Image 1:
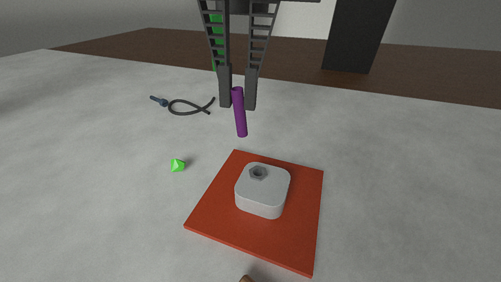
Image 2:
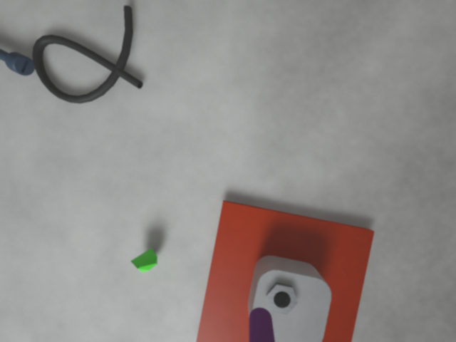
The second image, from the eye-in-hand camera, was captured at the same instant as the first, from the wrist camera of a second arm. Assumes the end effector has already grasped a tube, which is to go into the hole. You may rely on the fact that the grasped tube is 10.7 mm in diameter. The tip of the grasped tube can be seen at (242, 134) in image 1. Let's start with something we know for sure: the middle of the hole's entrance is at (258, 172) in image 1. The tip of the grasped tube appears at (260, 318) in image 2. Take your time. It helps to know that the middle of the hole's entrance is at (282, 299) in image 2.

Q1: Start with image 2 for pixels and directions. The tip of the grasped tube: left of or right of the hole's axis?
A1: left

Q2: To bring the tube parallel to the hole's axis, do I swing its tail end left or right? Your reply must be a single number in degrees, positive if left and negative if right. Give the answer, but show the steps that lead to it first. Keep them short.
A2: Tip at (260, 318)
10 mm back along its center line: (261, 337)
If it were straight, that would be at (263, 336)
The difference has a component of 2.1 px left
At about 2.37 px/mm, that's 2.1 / 2.37 = 0.9 mm
Its tail end leans asin(0.9 / 10) = 5° that way, so its tip points right
Final answer: -5

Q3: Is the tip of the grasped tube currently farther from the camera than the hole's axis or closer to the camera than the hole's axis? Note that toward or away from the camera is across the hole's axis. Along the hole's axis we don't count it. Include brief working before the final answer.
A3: Image 2: tip at (260, 318), hole at (282, 299)
Image 1: tip at (242, 134), hole at (258, 172)
Let g be the gap along the axis, d the offset away from image 2's camera, and s the offset to the right in image 2
s ≈ -14.1 mm
In image 2 it looks 4.2 mm out along the axis: 0.59 g + 0.81 d + 0.06 s = 4.2
In image 1 it looks 36.1 mm out along the axis: 0.69 g - 0.71 d + 0.13 s = 36.1
Solving: g = 35.1 mm, d = -19.3 mm
Final answer: closer
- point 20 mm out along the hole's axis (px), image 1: (258, 157)
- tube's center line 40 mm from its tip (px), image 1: (237, 97)
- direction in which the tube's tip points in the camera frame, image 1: [0.09, 0.76, 0.64]
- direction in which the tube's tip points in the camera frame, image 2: [0.12, -0.05, 0.99]
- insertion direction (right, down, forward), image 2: [0.04, -0.01, 1.00]
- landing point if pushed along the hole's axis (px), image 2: (253, 276)
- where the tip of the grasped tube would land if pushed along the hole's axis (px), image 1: (243, 160)
